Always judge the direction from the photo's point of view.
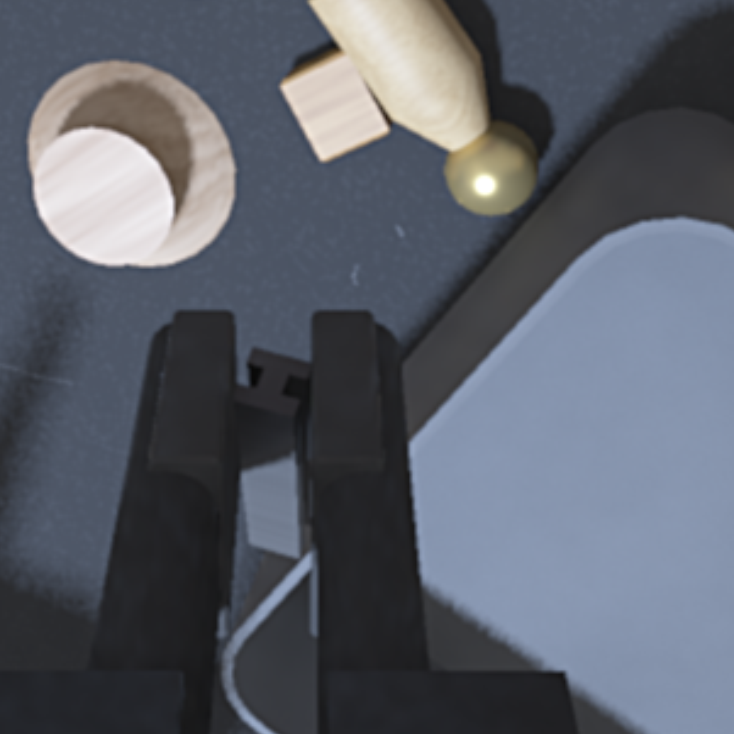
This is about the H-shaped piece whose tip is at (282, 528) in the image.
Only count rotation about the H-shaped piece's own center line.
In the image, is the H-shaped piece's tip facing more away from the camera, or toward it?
away
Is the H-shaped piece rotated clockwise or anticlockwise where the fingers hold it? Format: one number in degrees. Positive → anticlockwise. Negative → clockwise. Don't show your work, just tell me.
-17
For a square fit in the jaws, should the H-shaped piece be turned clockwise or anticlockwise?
anticlockwise
